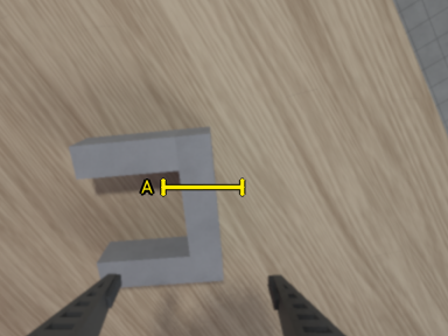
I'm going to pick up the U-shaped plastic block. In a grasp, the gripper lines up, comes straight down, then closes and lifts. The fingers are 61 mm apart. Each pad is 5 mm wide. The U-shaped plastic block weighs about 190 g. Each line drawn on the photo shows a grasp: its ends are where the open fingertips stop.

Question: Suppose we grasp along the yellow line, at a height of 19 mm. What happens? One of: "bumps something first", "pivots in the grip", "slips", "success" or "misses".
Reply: success
